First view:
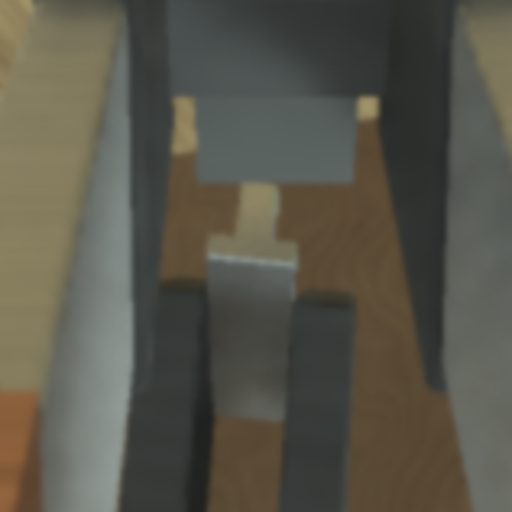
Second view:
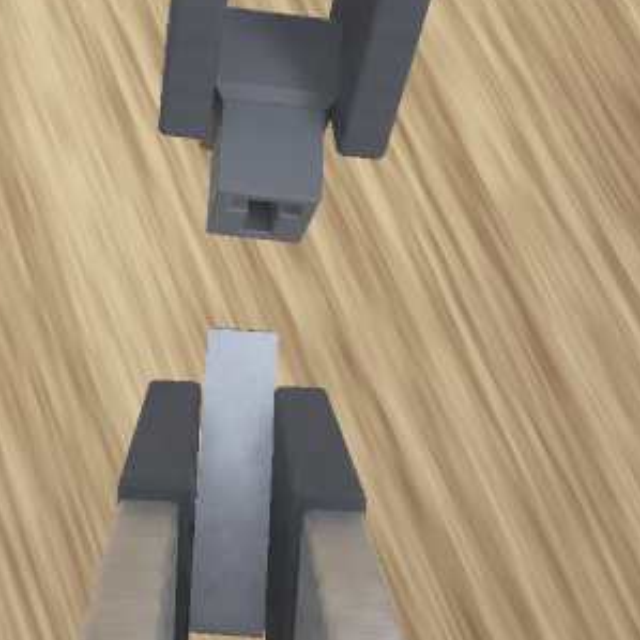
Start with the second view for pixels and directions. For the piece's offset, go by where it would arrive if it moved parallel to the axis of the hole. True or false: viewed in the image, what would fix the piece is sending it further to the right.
True
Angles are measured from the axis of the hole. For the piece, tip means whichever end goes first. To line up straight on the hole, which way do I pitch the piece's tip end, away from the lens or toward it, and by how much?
Away from the lens, 3.1°
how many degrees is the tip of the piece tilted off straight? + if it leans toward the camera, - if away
+3.1°
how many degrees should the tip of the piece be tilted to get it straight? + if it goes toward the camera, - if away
-3.1°
